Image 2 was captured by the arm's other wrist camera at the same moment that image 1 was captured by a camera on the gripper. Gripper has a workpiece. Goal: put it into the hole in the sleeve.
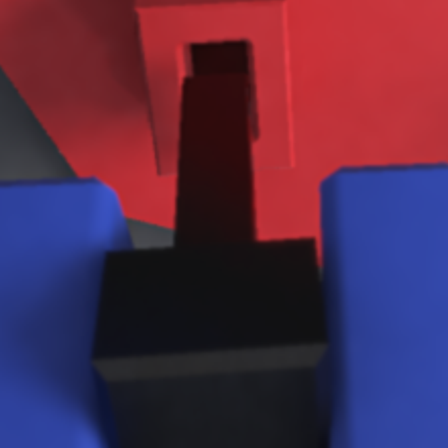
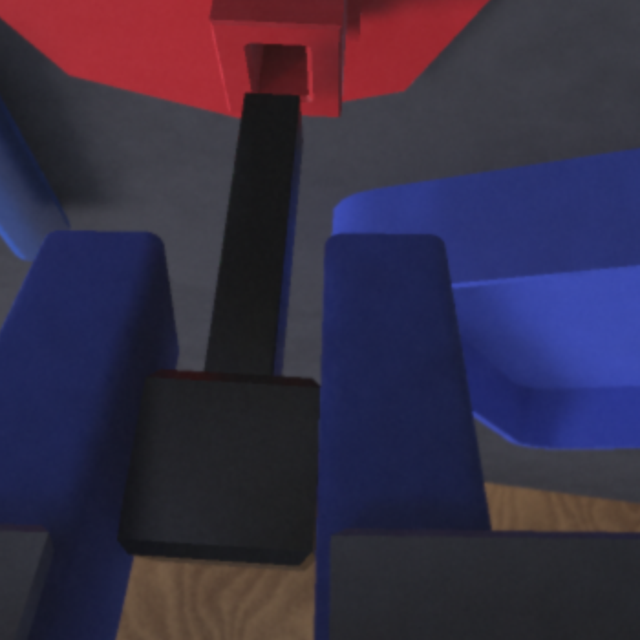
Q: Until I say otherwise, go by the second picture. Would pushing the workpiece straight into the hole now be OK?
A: Yes. It's lined up and straight, so push it straight in.

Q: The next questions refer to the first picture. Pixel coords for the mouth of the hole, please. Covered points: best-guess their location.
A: (218, 93)

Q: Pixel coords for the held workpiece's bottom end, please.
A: (218, 123)

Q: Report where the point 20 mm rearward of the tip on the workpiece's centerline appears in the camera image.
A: (219, 237)

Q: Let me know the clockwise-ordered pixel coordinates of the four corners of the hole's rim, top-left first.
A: (181, 46), (246, 42), (254, 138), (192, 142)

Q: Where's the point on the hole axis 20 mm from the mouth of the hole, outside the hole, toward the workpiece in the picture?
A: (219, 197)

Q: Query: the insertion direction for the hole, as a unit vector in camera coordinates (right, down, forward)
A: [-0.07, -0.59, 0.81]

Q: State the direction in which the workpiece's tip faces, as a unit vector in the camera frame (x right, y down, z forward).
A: [-0.07, -0.59, 0.81]

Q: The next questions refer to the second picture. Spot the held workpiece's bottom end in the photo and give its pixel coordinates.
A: (275, 118)

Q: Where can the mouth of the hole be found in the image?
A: (280, 74)

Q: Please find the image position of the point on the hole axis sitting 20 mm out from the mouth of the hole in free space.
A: (262, 224)

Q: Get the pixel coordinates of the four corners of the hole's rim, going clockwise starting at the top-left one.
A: (249, 46), (305, 48), (308, 100), (257, 97)

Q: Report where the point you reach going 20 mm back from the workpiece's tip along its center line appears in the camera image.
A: (256, 281)

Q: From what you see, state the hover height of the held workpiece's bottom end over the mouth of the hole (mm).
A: 6

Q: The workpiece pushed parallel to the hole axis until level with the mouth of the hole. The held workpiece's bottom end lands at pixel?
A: (280, 74)

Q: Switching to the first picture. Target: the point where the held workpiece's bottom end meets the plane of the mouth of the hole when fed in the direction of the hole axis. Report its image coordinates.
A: (218, 93)

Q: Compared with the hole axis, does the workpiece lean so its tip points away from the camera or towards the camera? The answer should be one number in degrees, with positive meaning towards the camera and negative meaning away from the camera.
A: 0.0
